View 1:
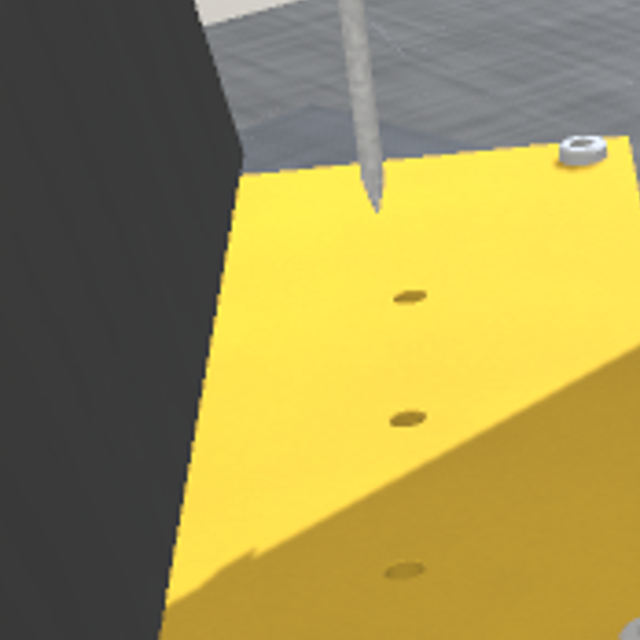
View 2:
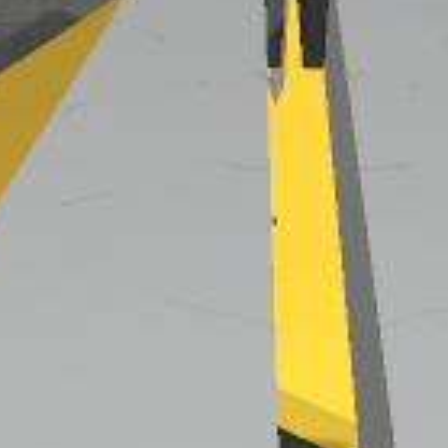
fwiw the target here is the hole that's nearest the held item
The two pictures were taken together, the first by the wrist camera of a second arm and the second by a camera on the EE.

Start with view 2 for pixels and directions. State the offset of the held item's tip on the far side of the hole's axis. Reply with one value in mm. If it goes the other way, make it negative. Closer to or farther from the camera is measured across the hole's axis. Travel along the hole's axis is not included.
0.1
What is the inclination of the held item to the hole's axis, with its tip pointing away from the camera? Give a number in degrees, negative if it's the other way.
0
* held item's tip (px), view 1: (377, 213)
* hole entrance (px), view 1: (407, 418)
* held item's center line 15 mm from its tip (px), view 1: (357, 55)
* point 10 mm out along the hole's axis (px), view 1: (394, 319)
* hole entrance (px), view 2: (264, 220)
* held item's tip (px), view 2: (275, 103)
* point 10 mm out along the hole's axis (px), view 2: (267, 165)
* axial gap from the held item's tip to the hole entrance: 20.4 mm
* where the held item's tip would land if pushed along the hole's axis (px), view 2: (269, 219)
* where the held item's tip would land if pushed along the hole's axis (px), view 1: (402, 417)
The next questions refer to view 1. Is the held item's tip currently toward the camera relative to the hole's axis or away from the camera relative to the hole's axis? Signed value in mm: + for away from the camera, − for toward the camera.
0.5
